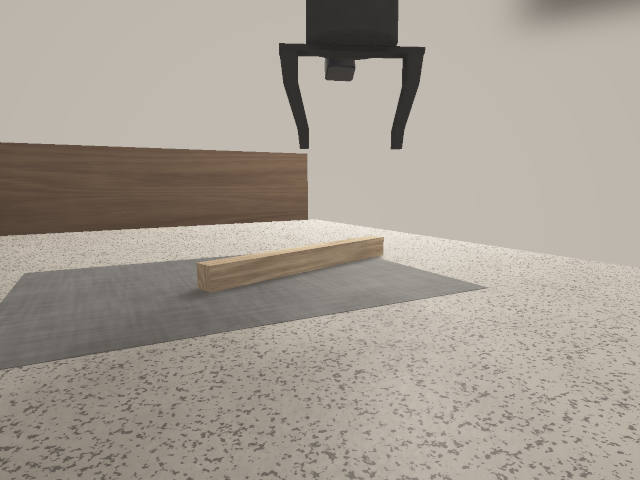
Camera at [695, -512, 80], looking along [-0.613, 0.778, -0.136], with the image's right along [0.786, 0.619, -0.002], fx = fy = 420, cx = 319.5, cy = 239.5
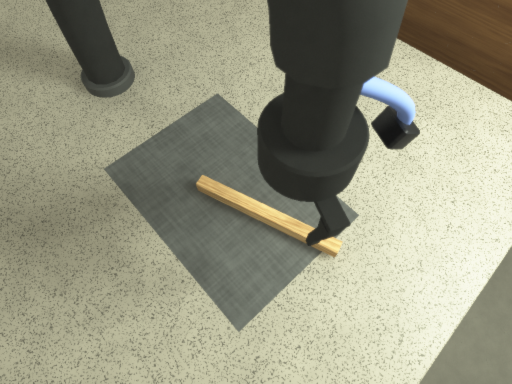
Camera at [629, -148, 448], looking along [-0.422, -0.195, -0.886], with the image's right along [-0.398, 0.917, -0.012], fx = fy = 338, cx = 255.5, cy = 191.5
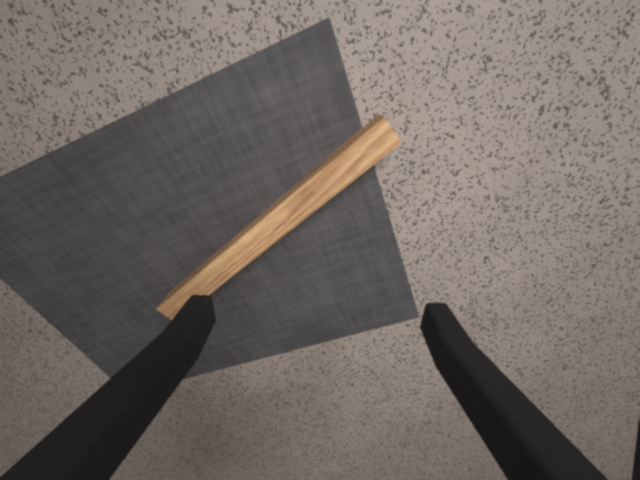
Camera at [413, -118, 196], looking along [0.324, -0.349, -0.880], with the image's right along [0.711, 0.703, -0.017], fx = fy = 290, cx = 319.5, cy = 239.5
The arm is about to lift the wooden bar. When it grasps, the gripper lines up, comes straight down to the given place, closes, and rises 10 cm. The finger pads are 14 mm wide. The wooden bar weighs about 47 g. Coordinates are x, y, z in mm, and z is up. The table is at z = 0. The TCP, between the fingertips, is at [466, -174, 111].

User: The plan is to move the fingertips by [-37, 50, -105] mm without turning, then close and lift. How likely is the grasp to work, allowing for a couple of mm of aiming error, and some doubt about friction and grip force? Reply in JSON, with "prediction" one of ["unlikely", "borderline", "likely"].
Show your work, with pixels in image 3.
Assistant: Open fingertips: [270, 111] and [403, 115]
Their height above the table: 6 mm
Way in: clear.
The fingers overlap it by 14 mm from their tips.
They only catch its edge, so the first finger pushes it aside.
Answer: {"prediction": "unlikely"}

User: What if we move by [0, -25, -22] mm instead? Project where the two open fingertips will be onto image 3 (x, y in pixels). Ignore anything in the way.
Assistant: [199, 306] and [366, 311]

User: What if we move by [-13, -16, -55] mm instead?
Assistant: [211, 244] and [355, 249]

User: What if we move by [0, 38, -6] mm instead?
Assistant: [280, 242] and [504, 249]
